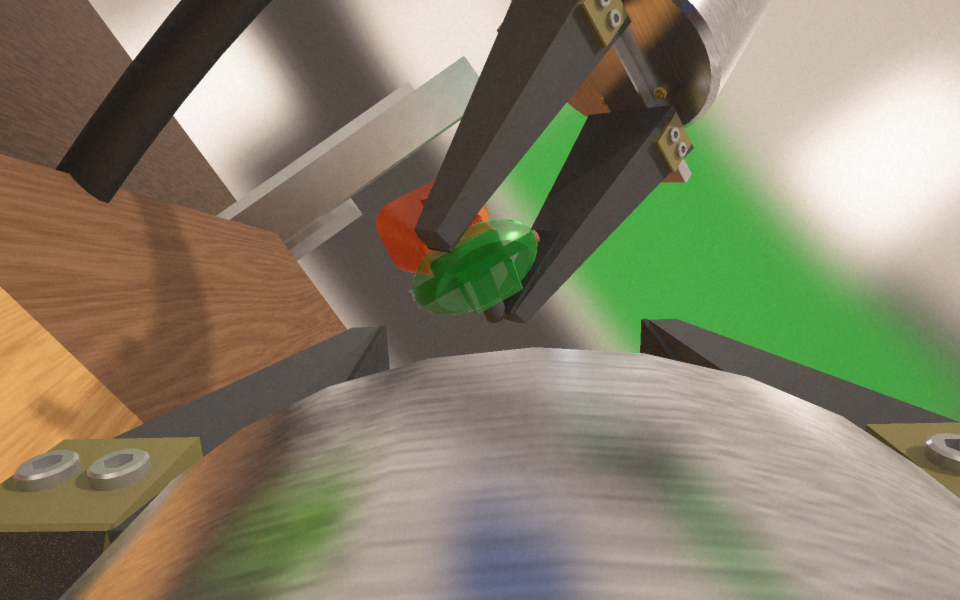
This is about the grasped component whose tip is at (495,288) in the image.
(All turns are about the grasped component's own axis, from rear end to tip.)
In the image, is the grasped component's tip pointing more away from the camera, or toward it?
toward

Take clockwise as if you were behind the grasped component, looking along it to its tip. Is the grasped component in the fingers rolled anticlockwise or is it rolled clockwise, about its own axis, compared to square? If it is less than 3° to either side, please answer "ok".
anticlockwise
